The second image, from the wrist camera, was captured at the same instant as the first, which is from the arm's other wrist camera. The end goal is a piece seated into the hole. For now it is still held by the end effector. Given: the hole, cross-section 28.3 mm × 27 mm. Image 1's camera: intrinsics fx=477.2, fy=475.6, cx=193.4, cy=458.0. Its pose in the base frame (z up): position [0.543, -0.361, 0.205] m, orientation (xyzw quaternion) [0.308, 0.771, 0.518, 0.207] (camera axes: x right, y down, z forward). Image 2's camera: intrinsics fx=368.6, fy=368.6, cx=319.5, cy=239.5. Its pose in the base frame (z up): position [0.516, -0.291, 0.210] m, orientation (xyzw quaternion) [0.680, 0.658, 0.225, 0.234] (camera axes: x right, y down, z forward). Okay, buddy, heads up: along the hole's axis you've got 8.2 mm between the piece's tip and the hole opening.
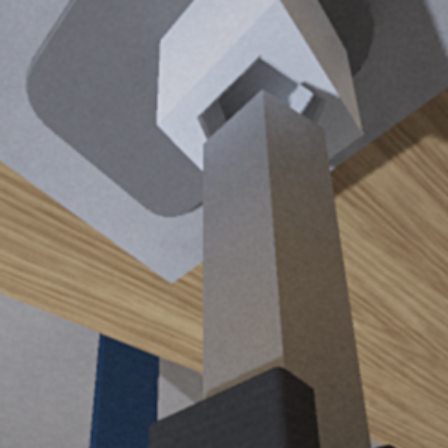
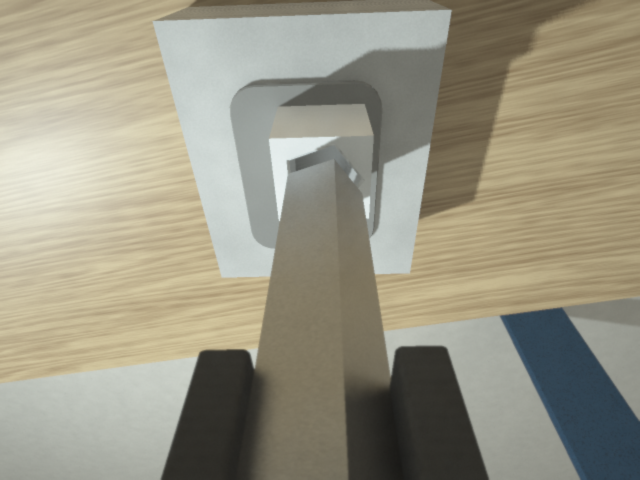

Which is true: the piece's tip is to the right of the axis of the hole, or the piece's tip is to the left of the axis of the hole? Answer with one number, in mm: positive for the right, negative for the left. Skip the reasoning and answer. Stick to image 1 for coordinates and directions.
0

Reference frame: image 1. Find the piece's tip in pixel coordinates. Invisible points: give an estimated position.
[262, 152]

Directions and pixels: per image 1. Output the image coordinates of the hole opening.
[260, 129]

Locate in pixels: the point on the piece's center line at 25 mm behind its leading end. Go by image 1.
[267, 228]

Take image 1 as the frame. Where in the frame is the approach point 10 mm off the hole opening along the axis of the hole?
[263, 157]

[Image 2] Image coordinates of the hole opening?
[322, 181]

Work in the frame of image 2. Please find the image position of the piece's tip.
[322, 192]

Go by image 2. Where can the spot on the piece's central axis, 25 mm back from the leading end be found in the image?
[321, 234]

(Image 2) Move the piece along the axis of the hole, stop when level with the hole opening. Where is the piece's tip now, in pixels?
[322, 181]

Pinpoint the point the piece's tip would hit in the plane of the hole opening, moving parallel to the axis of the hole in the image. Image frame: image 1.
[260, 129]

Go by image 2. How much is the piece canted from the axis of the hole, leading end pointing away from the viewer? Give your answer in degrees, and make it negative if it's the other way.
0
